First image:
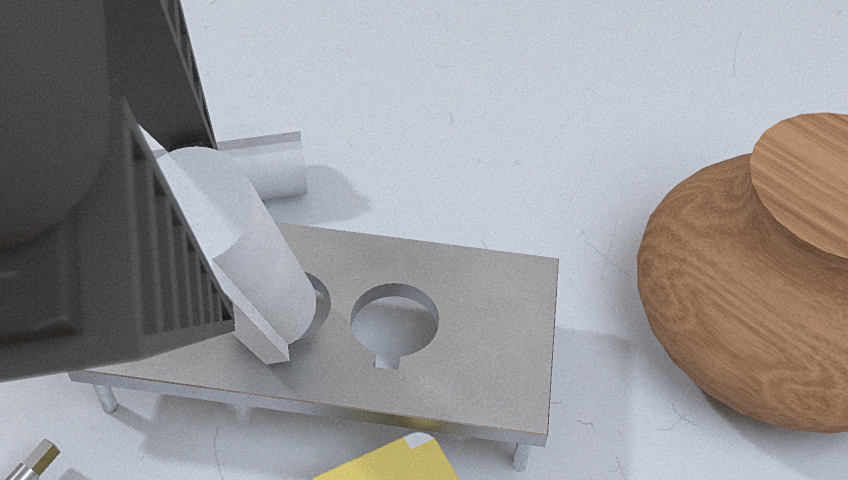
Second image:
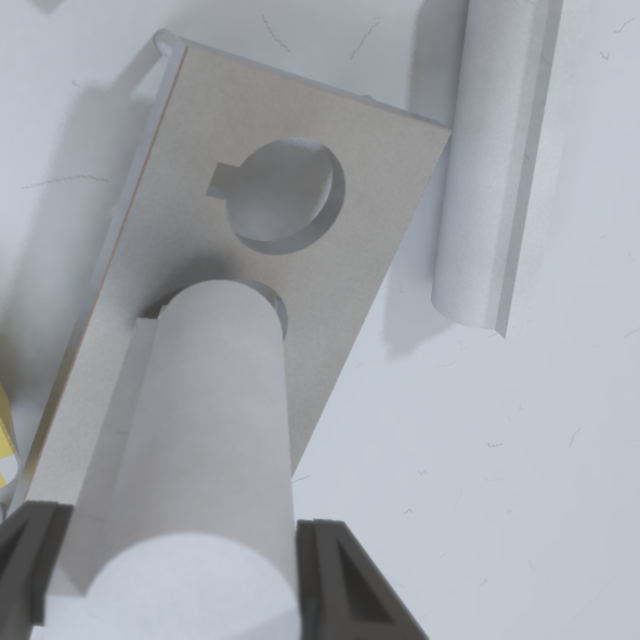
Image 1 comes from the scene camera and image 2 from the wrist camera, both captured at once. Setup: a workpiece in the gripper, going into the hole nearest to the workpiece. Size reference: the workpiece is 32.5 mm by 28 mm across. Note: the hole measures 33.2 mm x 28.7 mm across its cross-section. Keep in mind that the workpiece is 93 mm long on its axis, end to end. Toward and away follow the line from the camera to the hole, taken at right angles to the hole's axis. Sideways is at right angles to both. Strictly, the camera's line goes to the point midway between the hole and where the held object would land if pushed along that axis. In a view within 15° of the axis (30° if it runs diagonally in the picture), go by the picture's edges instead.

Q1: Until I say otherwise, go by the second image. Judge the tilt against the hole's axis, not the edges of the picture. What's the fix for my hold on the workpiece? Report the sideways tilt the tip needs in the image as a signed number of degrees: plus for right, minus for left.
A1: -13°
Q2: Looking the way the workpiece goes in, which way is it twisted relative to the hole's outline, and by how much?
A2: Counterclockwise, 16°
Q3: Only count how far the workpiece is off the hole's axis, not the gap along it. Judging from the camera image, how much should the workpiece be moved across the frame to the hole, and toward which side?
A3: 2.9 mm toward the right
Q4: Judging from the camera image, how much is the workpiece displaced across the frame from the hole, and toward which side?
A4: 2.9 mm toward the left
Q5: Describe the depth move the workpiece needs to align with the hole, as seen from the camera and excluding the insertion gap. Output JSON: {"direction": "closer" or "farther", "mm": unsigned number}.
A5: {"direction": "farther", "mm": 6.8}
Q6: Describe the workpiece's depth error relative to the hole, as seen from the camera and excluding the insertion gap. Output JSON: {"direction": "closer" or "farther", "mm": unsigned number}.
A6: {"direction": "closer", "mm": 6.8}
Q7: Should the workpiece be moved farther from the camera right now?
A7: Yes
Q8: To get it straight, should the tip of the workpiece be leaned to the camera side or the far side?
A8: Lean it 18° to the camera side.
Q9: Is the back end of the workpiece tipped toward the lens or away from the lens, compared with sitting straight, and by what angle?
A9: Toward the lens, 18°
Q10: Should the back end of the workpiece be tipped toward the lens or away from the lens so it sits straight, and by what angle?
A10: Away from the lens, 18°
